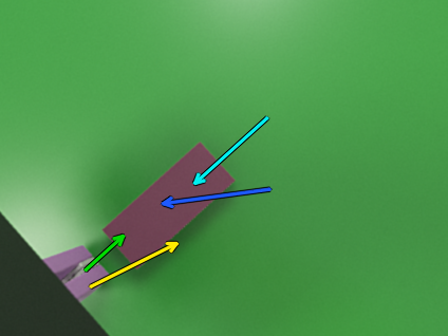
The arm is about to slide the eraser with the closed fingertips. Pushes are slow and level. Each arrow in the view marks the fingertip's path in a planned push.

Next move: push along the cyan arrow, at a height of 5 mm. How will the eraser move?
It slides along with almost no turn.
